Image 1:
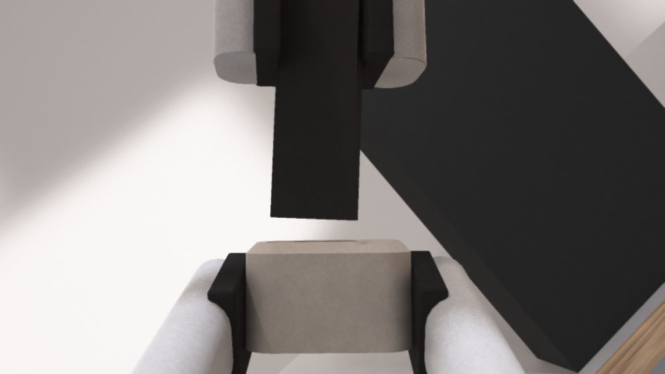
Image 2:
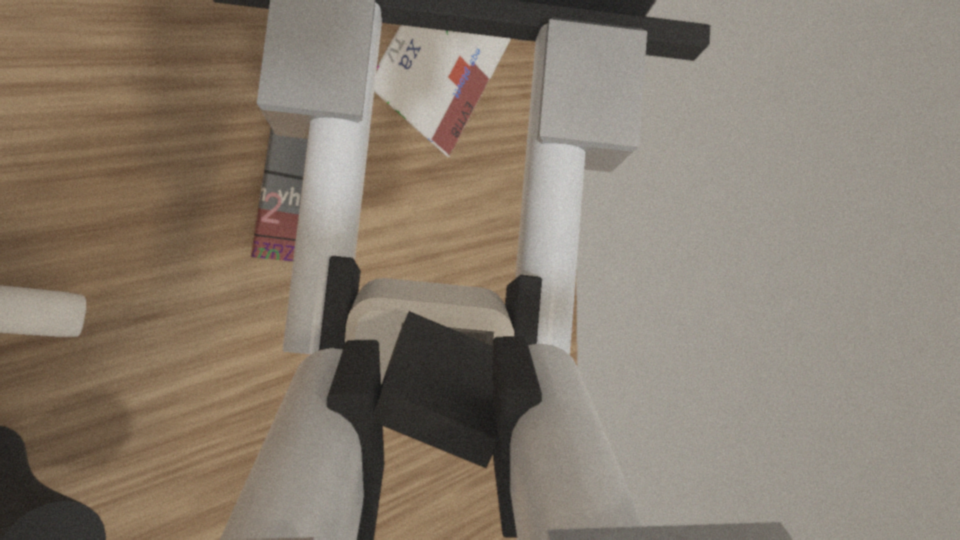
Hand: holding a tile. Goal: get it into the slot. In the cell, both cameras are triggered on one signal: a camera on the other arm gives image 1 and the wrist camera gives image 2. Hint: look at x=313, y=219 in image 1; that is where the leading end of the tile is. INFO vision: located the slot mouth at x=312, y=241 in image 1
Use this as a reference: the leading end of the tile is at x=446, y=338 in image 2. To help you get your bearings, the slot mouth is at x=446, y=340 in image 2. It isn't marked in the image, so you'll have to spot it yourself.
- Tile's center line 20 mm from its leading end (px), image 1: x=317, y=129
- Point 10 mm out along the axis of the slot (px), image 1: x=312, y=196
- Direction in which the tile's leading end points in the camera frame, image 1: [-0.04, 1.00, -0.07]
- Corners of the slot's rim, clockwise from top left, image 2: x=401, y=322, x=494, y=331, x=491, y=358, x=398, y=349
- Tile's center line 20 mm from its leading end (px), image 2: x=442, y=368
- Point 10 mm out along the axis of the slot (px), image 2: x=447, y=354
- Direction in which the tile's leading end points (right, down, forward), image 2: [0.00, -0.18, 0.98]
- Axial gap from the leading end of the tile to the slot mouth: 4.9 mm
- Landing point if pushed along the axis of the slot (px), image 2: x=445, y=332
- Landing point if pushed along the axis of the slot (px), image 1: x=313, y=241

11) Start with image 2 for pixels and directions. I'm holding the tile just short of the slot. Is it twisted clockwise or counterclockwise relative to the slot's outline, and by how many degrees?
Clockwise, 17 degrees.

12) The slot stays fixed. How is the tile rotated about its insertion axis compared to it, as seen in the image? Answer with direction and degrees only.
clockwise 17 degrees

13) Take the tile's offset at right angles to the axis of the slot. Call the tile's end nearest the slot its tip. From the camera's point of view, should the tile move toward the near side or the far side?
Toward the far side.

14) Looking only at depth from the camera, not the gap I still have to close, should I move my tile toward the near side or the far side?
Toward the far side.

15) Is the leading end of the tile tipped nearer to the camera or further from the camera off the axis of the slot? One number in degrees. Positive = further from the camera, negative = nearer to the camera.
1

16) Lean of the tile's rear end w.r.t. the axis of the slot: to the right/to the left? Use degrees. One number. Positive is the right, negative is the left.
-3

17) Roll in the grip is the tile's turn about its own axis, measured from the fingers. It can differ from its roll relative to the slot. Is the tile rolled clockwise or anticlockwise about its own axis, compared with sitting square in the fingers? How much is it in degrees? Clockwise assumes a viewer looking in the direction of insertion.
24 degrees clockwise
